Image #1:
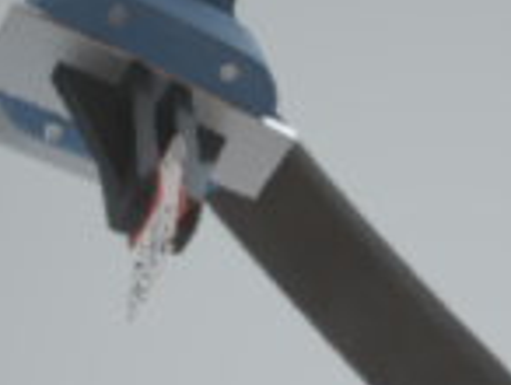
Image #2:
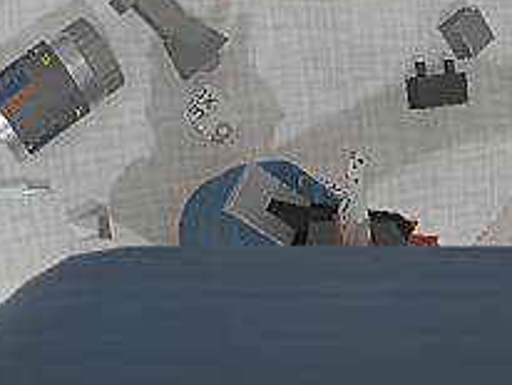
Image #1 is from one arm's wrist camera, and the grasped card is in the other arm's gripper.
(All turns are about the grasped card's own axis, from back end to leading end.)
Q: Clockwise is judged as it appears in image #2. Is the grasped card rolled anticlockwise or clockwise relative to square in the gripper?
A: Clockwise
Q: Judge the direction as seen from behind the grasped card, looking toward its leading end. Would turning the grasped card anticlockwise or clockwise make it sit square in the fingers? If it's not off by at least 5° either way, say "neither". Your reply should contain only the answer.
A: Anticlockwise
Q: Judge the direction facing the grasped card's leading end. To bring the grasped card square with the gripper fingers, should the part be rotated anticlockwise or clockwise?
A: Clockwise
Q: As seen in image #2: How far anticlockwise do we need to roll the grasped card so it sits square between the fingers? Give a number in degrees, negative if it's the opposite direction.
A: 8.8
